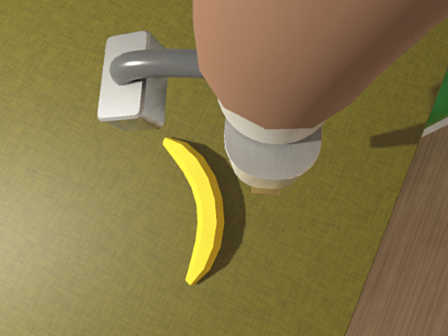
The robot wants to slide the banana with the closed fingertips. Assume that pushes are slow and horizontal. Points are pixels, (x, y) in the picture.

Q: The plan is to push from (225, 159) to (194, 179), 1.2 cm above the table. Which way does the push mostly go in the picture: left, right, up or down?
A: left

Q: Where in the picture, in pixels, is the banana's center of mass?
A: (201, 203)

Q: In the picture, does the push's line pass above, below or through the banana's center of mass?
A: Above it

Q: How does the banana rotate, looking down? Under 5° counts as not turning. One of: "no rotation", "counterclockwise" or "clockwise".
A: counterclockwise
